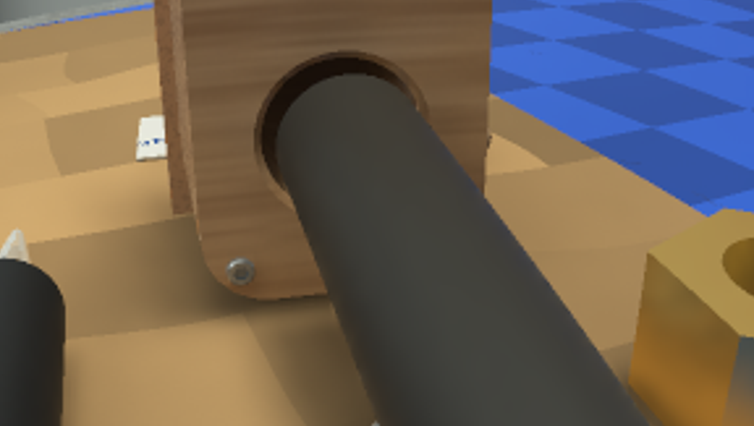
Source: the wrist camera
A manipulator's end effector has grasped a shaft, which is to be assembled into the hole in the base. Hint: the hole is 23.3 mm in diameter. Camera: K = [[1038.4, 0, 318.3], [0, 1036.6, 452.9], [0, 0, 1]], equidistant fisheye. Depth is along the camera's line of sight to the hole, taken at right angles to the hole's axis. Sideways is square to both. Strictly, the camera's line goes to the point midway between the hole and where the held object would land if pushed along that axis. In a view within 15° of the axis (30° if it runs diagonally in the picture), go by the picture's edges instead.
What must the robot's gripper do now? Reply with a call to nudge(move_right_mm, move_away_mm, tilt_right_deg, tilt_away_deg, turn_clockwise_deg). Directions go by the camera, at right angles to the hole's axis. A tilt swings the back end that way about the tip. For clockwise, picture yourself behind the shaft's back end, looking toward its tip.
nudge(-0.2, 0.8, 1, -2, 0)
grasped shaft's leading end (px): (349, 144)
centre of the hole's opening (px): (343, 137)
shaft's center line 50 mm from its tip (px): (457, 335)
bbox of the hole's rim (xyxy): [262, 59, 423, 213]
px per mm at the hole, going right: 7.1
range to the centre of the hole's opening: 14.9 cm
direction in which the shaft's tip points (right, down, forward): [-0.18, -0.62, 0.77]
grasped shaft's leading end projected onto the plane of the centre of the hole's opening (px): (342, 132)
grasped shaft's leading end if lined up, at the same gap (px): (351, 149)
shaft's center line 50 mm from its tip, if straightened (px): (458, 314)
